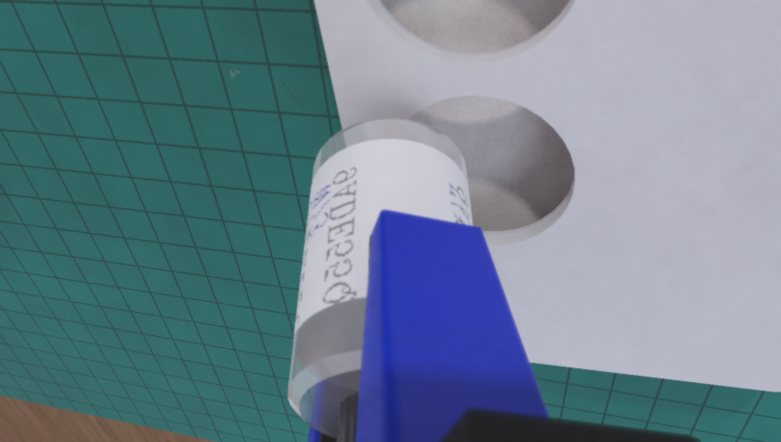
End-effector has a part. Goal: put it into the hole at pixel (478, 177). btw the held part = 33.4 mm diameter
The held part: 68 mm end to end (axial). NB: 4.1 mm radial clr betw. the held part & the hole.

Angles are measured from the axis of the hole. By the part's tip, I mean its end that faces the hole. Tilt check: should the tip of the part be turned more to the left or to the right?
right

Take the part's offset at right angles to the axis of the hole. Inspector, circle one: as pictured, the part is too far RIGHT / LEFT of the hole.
Left

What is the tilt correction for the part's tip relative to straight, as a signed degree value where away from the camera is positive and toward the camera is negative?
+4°
